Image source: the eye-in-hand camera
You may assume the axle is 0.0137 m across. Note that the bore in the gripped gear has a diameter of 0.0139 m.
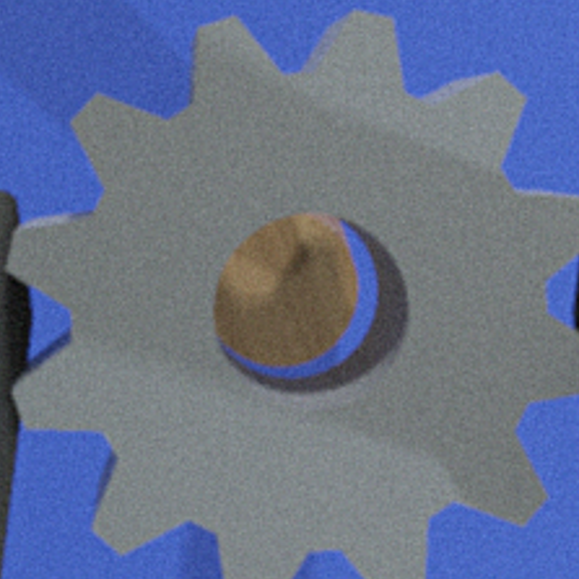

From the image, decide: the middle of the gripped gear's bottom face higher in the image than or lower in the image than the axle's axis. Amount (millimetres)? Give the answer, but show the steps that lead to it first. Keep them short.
Leading end at (291, 291), axle at (280, 289)
Gap along the axis ≈ 12.3 mm
Pushed straight on, it lands at (291, 277)
Its miss has a component of 11.2 px up in the image
Scale that way ≈ 11.5 px/mm
Offset = 11.2 / 11.5 = 1.0 mm
=> higher, 1.0 mm
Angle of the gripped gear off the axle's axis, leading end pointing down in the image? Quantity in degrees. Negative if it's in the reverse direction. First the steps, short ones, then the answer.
Leading end at (291, 291)
20 mm back along its center line: (310, 311)
If it were straight, that would be at (289, 317)
The difference has a component of 6.6 px up in the image
At about 14.07 px/mm, that's 6.6 / 14.07 = 0.5 mm
Its tail end leans asin(0.5 / 20) = 1° that way, so its leading end points down in the image
=> 1
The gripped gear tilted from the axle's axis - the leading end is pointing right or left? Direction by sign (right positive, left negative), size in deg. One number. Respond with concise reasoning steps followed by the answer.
Leading end at (291, 291)
20 mm back along its center line: (310, 311)
If it were straight, that would be at (289, 317)
The difference has a component of 21.3 px right
At about 14.08 px/mm, that's 21.3 / 14.08 = 1.5 mm
Its tail end leans asin(1.5 / 20) = 4° that way, so its leading end points left
=> -4
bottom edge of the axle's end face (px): (280, 367)
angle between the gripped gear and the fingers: 44°
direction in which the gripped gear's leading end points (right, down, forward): [-0.08, 0.02, 1.00]
